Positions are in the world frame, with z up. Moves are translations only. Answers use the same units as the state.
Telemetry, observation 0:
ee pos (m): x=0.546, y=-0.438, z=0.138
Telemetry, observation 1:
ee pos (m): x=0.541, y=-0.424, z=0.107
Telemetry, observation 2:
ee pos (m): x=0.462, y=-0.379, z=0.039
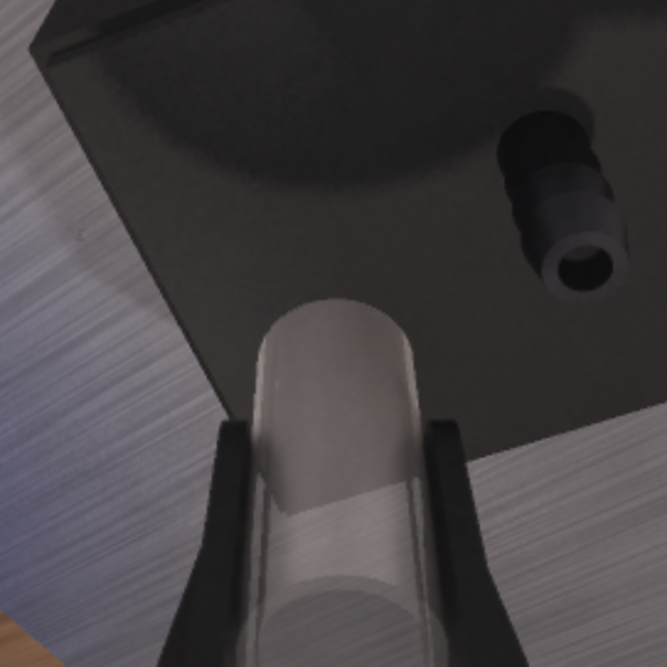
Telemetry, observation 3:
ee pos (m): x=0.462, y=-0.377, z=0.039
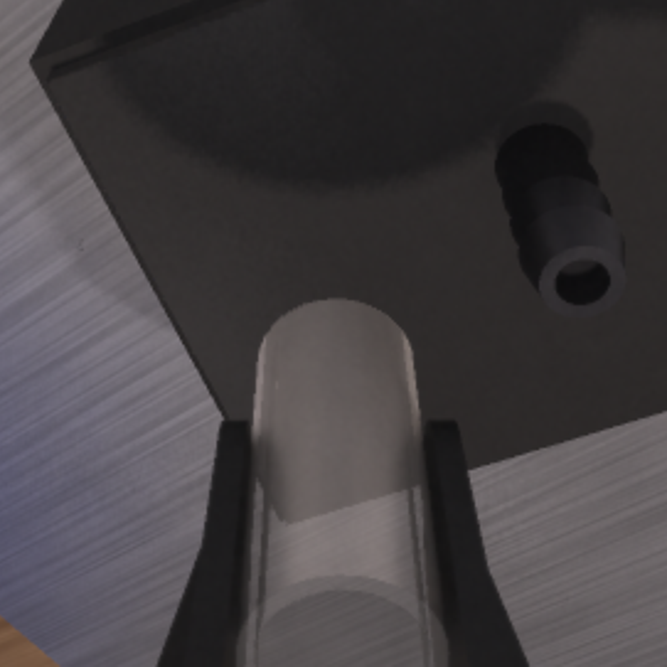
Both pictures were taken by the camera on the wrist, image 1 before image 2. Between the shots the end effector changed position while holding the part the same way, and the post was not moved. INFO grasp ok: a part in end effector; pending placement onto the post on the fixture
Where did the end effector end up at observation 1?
x=0.541, y=-0.424, z=0.107
